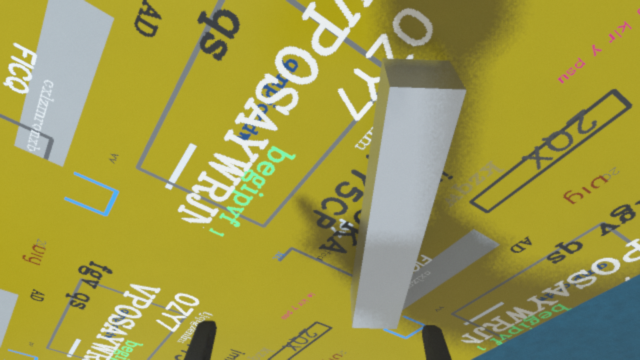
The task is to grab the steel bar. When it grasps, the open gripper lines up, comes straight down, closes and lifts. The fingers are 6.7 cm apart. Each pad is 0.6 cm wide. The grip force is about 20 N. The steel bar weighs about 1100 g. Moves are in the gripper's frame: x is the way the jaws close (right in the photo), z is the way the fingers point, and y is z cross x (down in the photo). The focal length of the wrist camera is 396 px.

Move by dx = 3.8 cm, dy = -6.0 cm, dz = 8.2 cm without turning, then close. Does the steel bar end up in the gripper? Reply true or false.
false
